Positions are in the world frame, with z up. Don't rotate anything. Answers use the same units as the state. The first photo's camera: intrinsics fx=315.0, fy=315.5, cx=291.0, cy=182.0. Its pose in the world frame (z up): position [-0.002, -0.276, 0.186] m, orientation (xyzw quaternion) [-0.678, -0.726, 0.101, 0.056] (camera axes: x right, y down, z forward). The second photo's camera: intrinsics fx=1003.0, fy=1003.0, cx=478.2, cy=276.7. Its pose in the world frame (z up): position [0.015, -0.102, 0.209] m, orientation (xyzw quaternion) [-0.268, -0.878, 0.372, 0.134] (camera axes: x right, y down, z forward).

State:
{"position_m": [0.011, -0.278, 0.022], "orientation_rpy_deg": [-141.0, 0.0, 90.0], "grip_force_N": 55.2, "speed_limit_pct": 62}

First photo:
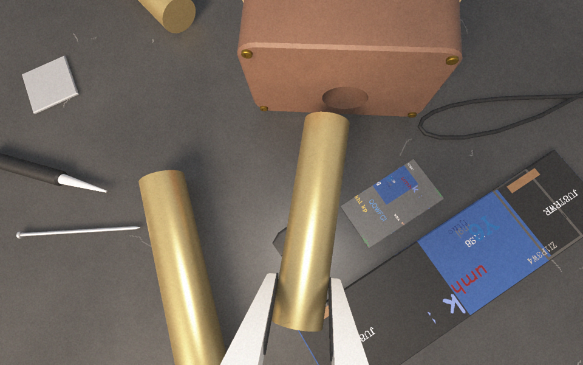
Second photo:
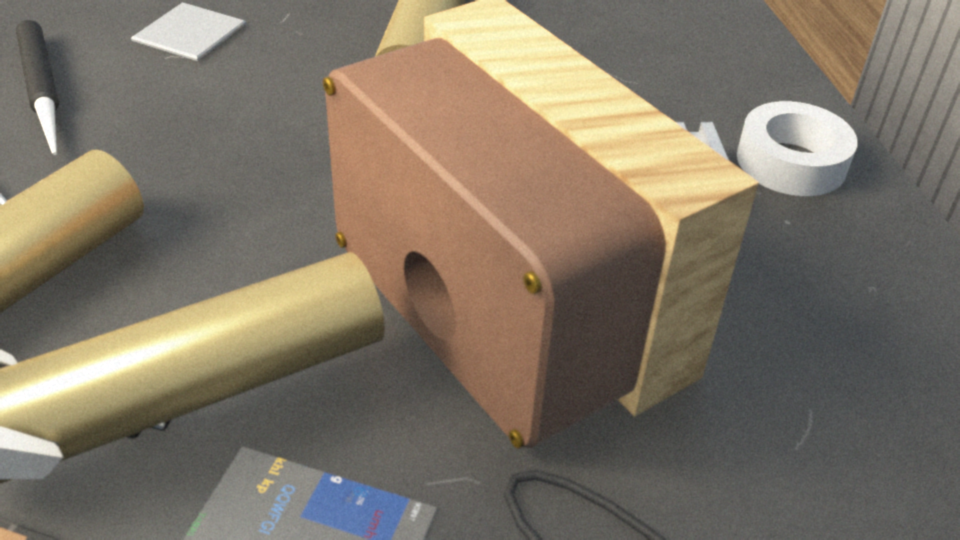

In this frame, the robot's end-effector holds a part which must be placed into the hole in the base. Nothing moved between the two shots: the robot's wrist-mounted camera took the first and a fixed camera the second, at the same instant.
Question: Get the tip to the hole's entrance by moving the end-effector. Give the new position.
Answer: [-0.003, -0.269, 0.022]

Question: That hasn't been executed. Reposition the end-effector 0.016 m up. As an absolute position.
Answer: [0.011, -0.278, 0.038]
